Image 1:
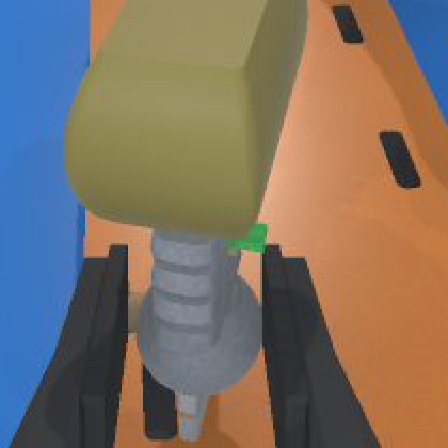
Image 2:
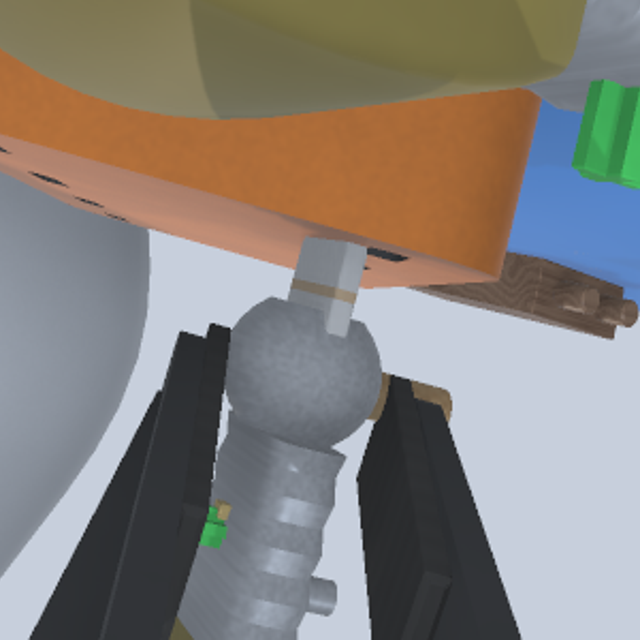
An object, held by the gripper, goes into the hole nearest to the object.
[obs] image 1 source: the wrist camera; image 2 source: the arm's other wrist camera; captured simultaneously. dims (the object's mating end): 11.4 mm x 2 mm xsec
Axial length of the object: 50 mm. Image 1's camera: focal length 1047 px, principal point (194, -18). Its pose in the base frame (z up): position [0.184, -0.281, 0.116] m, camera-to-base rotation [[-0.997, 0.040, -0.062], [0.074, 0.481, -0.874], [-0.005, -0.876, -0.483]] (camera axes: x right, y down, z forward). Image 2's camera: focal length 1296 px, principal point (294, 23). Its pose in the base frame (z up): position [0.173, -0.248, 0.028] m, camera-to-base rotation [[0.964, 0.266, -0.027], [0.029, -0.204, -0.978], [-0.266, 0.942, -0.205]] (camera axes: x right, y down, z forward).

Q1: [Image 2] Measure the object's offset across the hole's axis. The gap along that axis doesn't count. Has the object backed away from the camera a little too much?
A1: No
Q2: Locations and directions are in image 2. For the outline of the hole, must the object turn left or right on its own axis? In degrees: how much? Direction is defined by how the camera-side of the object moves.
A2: 17° left
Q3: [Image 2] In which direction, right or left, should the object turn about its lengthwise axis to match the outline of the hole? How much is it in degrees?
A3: 17° left
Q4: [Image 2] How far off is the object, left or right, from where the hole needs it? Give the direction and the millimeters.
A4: 4.3 mm left
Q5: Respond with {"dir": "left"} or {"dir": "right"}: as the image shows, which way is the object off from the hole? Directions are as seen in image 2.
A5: {"dir": "left"}
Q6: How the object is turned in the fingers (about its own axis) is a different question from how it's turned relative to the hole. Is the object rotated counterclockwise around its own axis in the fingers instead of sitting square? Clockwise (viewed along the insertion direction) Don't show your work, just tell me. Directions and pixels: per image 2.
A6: no
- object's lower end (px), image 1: (199, 398)
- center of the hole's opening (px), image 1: (158, 389)
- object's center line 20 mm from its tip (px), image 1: (199, 261)
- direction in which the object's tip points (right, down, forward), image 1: [0.01, 0.88, 0.48]
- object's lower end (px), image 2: (335, 242)
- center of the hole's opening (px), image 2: (383, 254)
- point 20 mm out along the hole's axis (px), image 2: (323, 492)
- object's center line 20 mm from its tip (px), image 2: (271, 482)
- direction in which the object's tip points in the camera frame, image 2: [0.27, -0.94, 0.20]
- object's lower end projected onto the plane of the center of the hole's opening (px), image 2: (335, 240)
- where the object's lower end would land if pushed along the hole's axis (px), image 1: (199, 399)
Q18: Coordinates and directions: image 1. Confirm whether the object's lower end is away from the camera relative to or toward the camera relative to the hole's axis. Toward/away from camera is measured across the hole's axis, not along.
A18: toward
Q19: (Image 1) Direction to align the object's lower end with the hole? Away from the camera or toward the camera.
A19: away
